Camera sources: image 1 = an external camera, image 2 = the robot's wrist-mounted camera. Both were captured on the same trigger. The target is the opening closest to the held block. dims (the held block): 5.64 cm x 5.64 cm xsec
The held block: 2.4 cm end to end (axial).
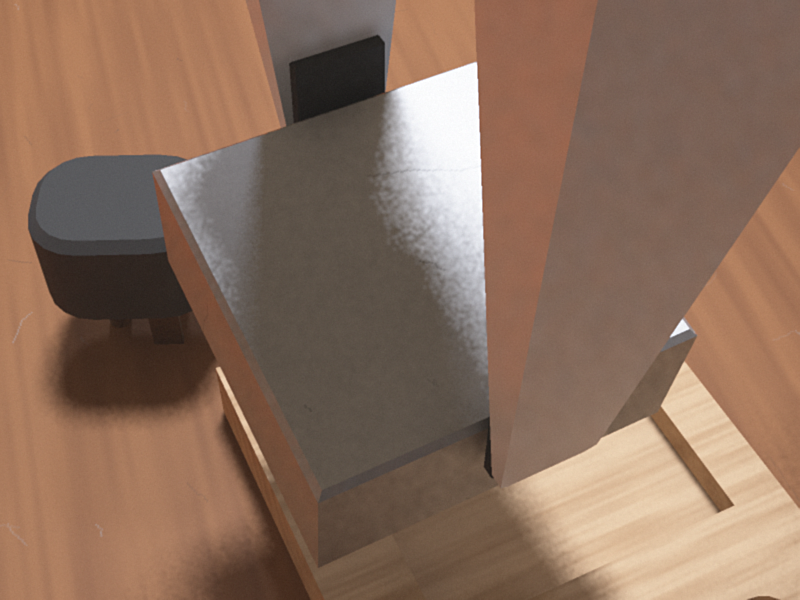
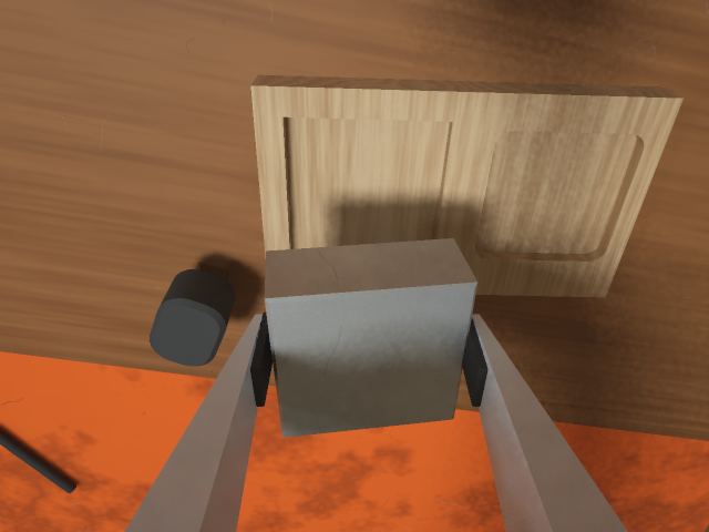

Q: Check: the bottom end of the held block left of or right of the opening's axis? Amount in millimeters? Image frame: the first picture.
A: Left, 20 mm

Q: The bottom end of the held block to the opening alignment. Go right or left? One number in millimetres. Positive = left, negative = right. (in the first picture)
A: -20

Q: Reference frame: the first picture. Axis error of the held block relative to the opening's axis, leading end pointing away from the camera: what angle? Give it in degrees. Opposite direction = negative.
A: 6

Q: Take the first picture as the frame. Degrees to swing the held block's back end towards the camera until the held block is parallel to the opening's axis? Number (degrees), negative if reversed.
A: -6

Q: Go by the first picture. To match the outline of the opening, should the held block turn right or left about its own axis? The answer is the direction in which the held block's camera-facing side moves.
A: Left

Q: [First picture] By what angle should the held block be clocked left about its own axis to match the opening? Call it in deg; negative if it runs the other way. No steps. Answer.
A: 2

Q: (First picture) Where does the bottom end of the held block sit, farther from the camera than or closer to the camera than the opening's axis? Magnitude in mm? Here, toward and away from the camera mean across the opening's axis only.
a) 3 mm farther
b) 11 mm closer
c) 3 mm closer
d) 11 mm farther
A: b
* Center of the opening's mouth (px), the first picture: (514, 439)
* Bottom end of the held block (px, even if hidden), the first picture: (406, 337)
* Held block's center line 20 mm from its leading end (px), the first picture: (415, 265)
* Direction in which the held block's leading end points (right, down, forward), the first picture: [-0.06, 0.54, 0.84]
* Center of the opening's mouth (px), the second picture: (364, 196)
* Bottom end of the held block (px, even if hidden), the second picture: (360, 314)
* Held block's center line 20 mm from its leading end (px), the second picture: (369, 358)
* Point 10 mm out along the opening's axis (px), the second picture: (365, 208)
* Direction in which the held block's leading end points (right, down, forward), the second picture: [-0.13, -0.56, 0.82]
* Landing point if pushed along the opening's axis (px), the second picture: (359, 247)
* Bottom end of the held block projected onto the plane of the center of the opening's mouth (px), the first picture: (402, 478)
